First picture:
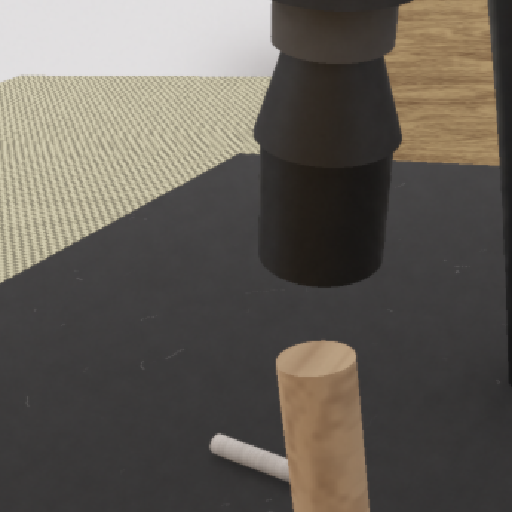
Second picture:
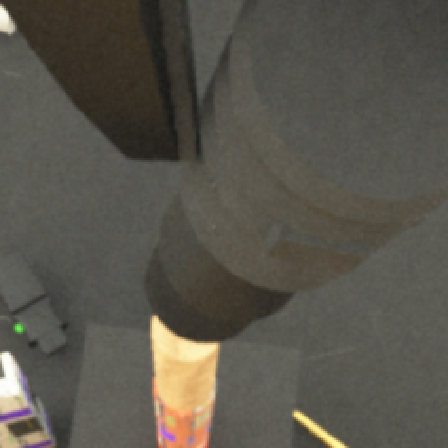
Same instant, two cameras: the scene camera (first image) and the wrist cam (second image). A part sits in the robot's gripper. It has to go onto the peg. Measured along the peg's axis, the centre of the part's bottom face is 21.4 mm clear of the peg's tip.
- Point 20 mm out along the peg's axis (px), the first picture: (305, 261)
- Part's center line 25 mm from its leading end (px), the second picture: (236, 245)
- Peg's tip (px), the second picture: (186, 328)
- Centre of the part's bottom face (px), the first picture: (320, 254)
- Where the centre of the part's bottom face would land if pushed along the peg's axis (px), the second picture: (199, 327)
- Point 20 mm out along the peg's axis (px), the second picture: (187, 290)
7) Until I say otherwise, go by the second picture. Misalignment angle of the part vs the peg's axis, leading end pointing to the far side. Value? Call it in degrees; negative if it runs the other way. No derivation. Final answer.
+8
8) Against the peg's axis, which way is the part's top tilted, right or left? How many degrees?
11° right
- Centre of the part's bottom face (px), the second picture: (203, 286)
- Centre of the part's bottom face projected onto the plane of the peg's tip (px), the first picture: (330, 358)
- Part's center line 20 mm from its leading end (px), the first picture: (326, 154)
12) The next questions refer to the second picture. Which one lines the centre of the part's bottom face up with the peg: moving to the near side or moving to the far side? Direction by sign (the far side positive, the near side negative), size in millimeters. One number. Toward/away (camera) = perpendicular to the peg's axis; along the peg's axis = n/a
-0.4
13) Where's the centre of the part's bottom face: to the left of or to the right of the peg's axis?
Right
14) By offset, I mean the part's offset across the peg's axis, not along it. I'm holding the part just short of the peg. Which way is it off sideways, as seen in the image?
Right.
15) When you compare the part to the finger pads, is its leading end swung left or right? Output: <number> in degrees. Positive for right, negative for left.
-21
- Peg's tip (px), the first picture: (315, 358)
